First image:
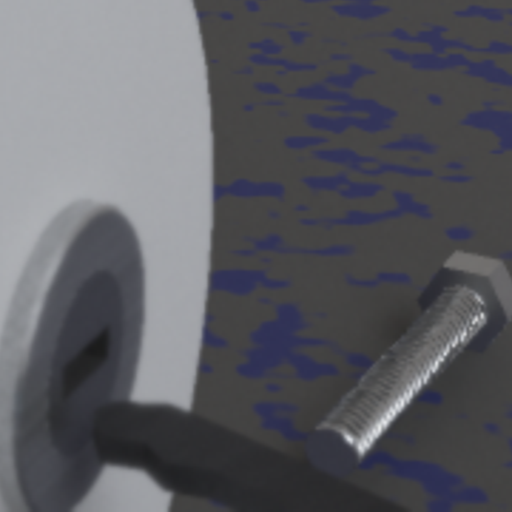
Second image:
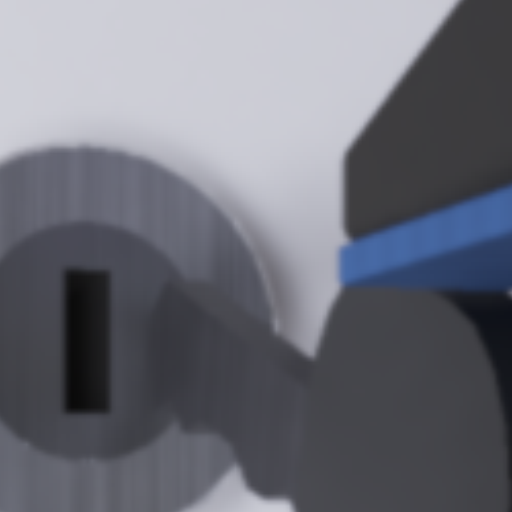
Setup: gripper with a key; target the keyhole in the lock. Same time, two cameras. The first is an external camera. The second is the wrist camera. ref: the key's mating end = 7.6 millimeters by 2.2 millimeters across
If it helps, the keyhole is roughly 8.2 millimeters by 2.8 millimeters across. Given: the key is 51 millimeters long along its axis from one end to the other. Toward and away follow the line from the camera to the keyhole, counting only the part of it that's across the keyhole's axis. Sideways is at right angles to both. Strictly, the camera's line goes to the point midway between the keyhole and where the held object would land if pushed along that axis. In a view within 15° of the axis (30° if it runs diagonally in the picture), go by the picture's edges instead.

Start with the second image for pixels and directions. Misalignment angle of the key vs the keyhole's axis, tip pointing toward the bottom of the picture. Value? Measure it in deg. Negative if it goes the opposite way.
-18
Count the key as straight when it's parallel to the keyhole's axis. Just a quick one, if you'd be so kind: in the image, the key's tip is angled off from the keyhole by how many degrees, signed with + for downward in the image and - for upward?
-18°
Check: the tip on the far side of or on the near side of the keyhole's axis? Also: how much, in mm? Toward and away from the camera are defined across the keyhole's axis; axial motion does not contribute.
Far side, 3.9 mm
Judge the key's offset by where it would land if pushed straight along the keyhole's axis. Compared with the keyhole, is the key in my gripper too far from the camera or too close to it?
It's too far from the camera.
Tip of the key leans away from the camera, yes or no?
Yes
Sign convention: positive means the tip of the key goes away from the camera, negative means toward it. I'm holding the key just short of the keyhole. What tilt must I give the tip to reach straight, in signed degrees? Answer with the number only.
-9
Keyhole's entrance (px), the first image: (85, 362)
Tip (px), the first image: (104, 419)
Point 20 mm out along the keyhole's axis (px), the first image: (349, 422)
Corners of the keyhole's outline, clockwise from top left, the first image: (62, 367), (108, 323), (107, 358), (61, 403)
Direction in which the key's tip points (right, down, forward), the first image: [-0.70, -0.21, 0.68]
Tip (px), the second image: (166, 336)
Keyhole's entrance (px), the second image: (87, 341)
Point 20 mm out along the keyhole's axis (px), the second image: (185, 292)
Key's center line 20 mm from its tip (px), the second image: (272, 428)
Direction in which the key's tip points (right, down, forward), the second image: [-0.17, -0.32, 0.93]
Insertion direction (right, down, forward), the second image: [-0.18, 0.02, 0.98]
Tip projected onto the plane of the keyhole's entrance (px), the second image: (159, 339)
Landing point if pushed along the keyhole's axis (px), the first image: (85, 415)
